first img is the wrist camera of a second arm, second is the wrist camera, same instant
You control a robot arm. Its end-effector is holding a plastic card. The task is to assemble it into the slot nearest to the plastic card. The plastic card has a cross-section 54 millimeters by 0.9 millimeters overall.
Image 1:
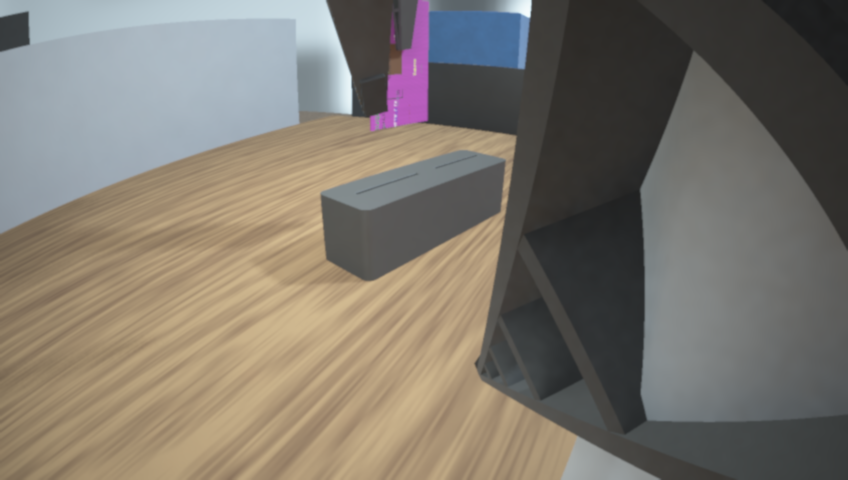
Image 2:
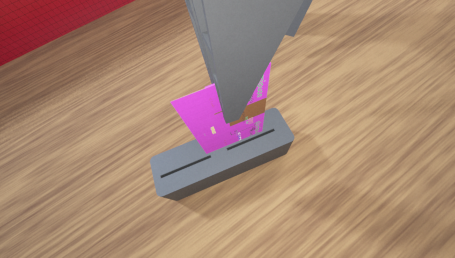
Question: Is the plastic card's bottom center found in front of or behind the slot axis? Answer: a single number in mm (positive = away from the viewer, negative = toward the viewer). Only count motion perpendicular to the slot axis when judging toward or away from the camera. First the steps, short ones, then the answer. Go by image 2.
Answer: Image 2: bottom at (234, 142), slot at (251, 139)
Image 1: bottom at (400, 125), slot at (389, 182)
Let g be the gap along the axis, d the offset away from image 2's camera, and s the offset to the right in image 2
s ≈ -16.3 mm
In image 2 it looks -2.3 mm out along the axis: 0.38 g + 0.92 d + 0.09 s = -2.3
In image 1 it looks 38.2 mm out along the axis: 0.95 g - 0.28 d - 0.15 s = 38.2
Solving: g = 33.3 mm, d = -14.7 mm
Final answer: -14.7
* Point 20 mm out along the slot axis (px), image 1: (388, 152)
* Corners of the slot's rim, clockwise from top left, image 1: (354, 192), (416, 172), (419, 173), (357, 193)
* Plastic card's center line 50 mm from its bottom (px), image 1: (400, 50)
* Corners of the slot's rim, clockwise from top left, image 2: (226, 148), (273, 128), (275, 130), (227, 150)
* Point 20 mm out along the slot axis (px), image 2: (250, 131)
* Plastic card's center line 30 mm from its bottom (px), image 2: (231, 128)
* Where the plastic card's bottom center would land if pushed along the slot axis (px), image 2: (237, 153)
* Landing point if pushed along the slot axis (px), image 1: (400, 173)
